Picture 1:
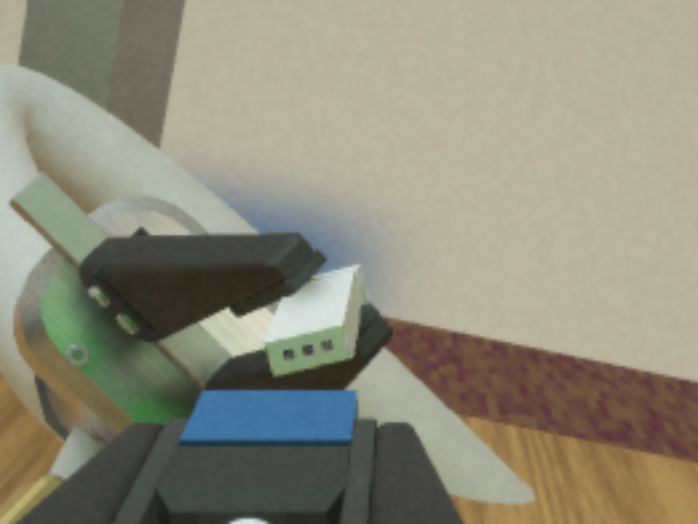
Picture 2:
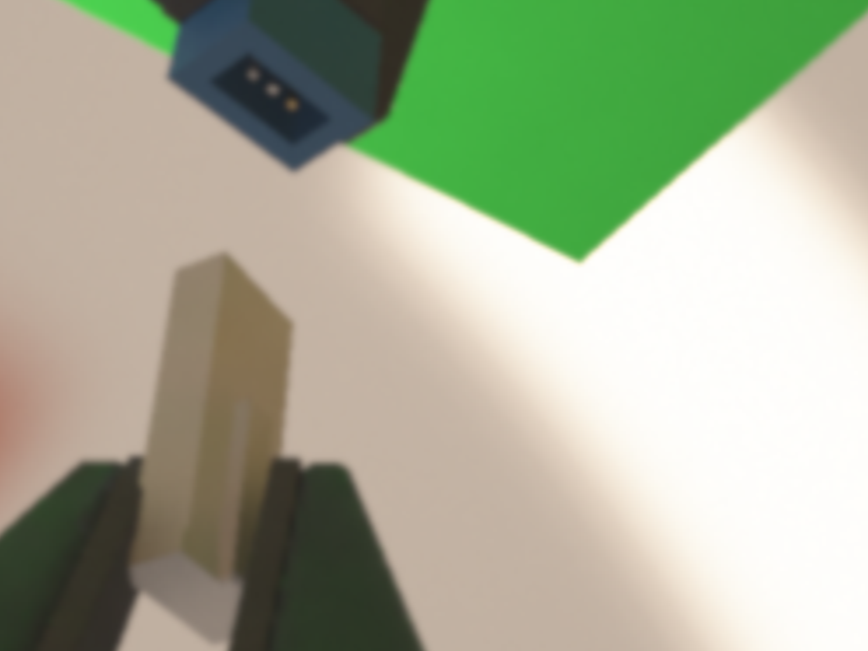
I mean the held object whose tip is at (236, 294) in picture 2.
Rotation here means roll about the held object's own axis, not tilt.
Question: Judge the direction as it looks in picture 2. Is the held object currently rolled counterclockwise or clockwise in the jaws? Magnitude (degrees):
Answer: counterclockwise, 29°
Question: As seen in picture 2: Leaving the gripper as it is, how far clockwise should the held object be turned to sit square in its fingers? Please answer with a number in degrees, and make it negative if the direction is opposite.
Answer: 29
